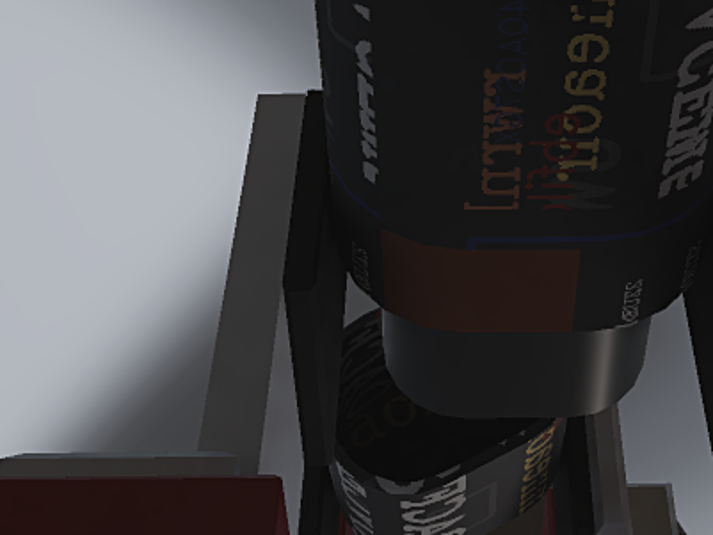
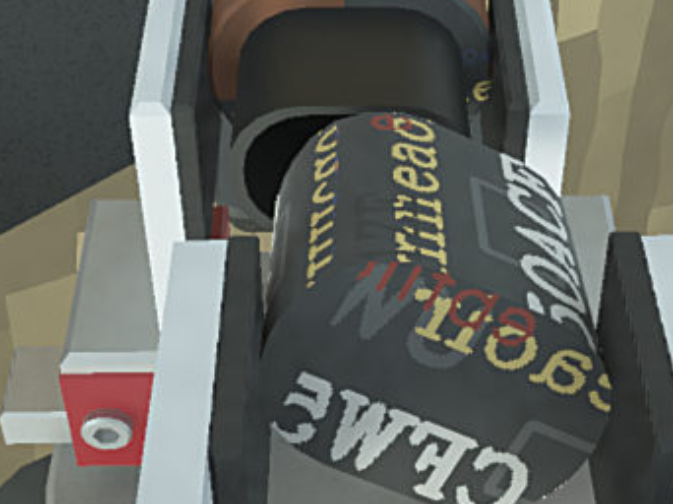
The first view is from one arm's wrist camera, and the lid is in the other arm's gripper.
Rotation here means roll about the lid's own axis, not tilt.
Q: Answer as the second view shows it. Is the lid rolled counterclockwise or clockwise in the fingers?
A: Clockwise
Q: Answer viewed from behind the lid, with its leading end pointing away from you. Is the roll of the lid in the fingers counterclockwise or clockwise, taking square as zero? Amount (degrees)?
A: Clockwise, 27 deg
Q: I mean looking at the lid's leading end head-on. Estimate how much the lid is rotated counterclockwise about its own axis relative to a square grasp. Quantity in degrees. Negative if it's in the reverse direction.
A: 27
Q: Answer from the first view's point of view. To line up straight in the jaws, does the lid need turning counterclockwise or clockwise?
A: Clockwise
